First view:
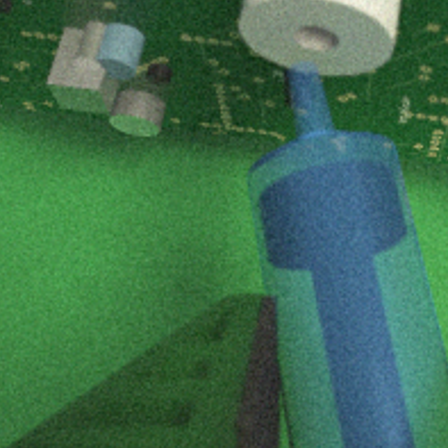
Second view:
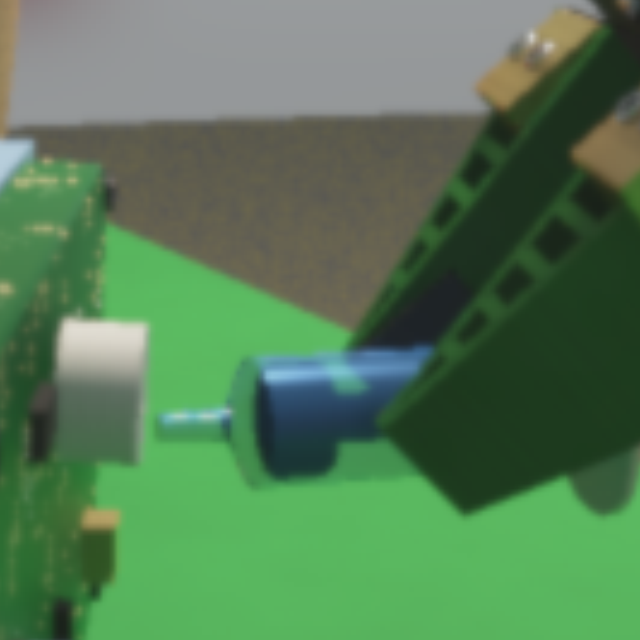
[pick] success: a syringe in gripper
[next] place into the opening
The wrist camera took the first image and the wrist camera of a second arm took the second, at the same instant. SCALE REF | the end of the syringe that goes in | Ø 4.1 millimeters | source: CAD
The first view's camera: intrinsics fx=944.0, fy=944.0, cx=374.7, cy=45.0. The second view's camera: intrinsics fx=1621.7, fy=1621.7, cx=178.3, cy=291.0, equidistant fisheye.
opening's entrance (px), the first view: (316, 38)
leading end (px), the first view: (302, 68)
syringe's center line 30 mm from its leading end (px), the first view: (358, 345)
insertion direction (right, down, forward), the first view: [0.12, -0.86, 0.49]
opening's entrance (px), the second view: (143, 395)
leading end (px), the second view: (158, 429)
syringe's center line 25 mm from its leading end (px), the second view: (355, 417)
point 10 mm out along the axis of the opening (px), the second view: (228, 400)
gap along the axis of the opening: 0.2 cm
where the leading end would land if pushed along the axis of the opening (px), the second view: (141, 428)
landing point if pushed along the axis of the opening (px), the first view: (305, 52)
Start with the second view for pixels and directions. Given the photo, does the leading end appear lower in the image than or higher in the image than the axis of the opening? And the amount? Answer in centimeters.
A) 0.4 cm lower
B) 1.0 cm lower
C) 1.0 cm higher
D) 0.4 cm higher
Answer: A
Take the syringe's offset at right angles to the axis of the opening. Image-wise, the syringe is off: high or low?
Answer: Low
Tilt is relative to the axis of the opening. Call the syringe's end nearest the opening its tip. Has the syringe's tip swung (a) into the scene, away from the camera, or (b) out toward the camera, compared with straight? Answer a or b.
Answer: b
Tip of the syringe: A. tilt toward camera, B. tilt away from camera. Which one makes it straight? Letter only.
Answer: B
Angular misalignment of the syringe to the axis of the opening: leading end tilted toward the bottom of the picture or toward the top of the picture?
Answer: down
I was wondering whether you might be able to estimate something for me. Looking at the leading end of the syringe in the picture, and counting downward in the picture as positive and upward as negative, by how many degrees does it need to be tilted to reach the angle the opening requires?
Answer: -6°
